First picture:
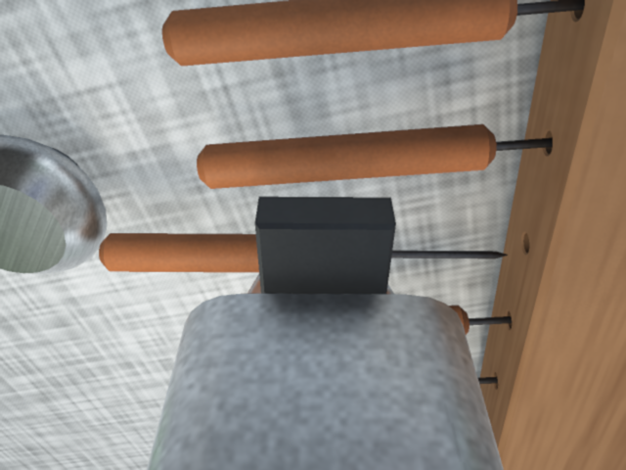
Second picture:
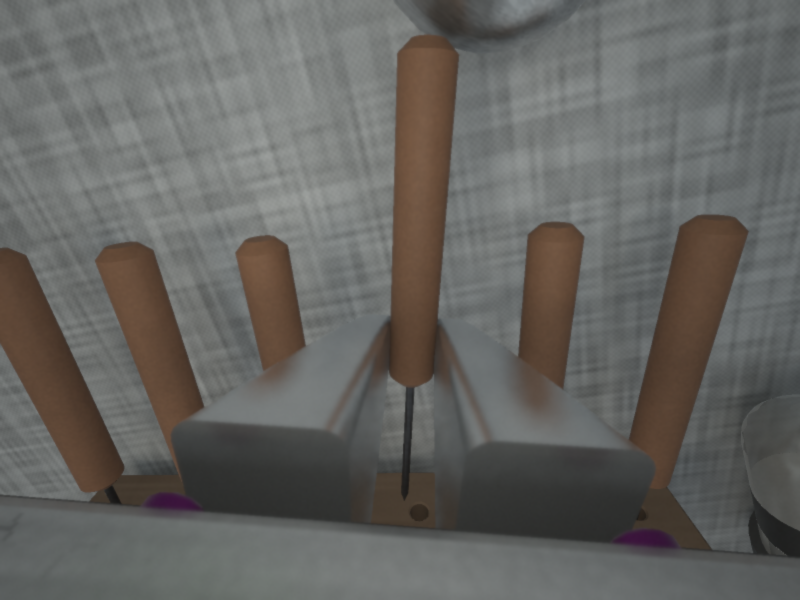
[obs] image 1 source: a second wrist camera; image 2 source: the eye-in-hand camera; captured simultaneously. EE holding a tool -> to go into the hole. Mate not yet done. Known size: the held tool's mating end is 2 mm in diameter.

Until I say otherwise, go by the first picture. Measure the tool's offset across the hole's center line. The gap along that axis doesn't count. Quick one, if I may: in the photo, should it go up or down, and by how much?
Up, 3 mm

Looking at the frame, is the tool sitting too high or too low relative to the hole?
Too low

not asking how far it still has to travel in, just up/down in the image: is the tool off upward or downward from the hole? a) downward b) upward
a

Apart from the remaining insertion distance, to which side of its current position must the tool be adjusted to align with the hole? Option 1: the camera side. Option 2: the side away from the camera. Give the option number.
1

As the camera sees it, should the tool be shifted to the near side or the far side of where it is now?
the near side

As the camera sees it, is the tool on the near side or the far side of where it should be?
the far side

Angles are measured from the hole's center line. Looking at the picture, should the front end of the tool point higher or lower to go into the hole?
higher

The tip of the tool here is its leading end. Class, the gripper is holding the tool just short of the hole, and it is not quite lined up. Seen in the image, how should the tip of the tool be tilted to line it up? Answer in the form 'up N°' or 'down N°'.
up 4°

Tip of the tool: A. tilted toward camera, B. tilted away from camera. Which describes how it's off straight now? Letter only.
B

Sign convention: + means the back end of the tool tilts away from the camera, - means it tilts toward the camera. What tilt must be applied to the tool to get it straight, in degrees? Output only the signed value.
+3

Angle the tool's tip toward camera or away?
toward
